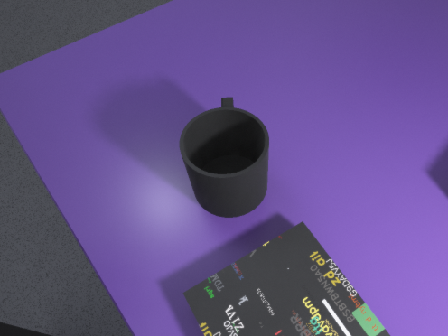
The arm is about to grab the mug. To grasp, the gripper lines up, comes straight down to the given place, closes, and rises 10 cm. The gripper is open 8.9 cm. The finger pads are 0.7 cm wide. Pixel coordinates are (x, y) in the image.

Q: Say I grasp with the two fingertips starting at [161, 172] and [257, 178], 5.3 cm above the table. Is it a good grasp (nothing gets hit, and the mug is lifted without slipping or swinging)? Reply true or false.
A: false
